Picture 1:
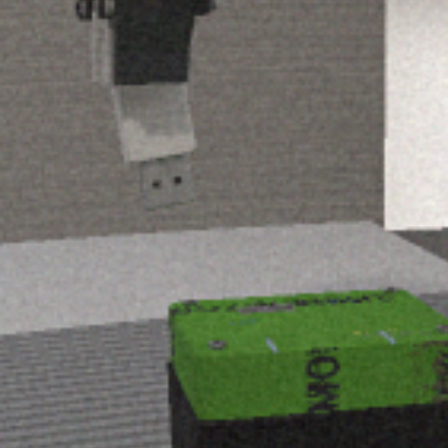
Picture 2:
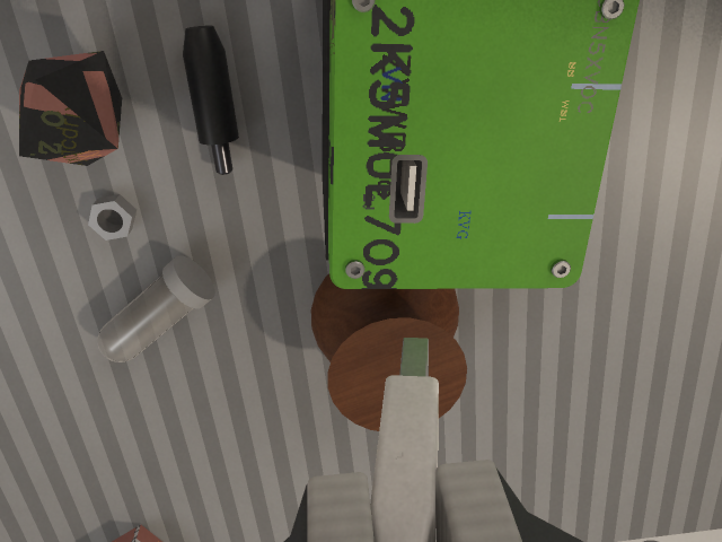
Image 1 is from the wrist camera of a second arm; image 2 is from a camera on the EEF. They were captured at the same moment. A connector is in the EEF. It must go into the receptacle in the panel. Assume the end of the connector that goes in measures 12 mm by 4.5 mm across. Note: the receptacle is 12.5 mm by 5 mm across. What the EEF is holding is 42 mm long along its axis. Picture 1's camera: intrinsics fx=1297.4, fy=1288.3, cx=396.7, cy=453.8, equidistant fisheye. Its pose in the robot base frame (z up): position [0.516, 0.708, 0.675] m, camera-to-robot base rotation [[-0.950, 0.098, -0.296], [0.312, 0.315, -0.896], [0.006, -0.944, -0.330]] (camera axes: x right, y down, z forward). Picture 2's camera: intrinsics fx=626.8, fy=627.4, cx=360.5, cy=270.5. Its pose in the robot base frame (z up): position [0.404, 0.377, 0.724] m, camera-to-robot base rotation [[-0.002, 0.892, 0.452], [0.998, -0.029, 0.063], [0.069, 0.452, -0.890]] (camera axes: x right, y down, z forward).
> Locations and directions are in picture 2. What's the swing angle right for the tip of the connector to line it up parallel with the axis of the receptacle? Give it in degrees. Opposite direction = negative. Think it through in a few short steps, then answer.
Tip at [416, 362]
30 mm back along its center line: [406, 504]
If it were straight, that would be at [447, 486]
The difference has a component of 46.1 px left
At about 7.0 px/mm, that's 46.1 / 7.0 = 6.6 mm
Its tail end leans asin(6.6 / 30) = 13° that way, so its tip points right
Answer: -13

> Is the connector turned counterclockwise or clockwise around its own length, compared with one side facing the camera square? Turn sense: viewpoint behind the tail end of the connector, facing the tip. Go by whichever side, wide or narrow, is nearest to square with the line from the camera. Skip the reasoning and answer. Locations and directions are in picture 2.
Counterclockwise

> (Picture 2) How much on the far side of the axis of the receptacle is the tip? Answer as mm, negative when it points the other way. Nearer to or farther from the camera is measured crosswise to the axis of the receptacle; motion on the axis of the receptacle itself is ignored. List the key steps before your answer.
Picture 2: tip at [416, 362], receptacle at [407, 189]
Picture 1: tip at [170, 205], receptacle at [266, 309]
Let g be the gap along the axis, d the offset away from picture 2's camera, and s the offset to the right in picture 2
s ≈ -8.4 mm
In picture 2 it looks 29.6 mm out along the axis: 0.36 g + 0.93 d + 0.08 s = 29.6
In picture 1 it looks 26.1 mm out along the axis: 0.98 g - 0.11 d - 0.19 s = 26.1
Solving: g = 27.5 mm, d = 21.9 mm
Answer: 21.9

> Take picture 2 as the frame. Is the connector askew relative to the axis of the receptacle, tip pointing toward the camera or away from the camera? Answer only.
Toward
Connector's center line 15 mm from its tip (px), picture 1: [158, 146]
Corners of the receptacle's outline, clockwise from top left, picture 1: [240, 308], [288, 305], [292, 309], [243, 312]
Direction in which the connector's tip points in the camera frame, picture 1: [0.18, 0.97, 0.19]
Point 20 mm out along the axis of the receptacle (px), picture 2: [423, 227]
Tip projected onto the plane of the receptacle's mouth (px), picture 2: [398, 289]
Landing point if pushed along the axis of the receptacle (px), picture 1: [173, 314]

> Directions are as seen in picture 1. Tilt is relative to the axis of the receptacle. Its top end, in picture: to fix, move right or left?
right

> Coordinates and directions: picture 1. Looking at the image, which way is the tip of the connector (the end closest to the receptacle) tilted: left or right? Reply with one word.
right
